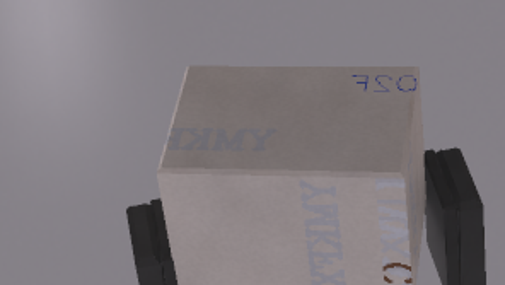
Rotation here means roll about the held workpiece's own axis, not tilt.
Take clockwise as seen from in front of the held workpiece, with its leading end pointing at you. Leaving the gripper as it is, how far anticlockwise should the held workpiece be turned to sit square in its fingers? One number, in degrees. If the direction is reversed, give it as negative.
18
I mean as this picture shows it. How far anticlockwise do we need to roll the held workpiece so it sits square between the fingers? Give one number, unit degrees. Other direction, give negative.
18
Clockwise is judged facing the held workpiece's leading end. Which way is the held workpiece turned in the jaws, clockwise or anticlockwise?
Clockwise
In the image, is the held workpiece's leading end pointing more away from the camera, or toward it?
Toward
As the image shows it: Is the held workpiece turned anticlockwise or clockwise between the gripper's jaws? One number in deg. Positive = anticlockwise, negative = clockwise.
-18
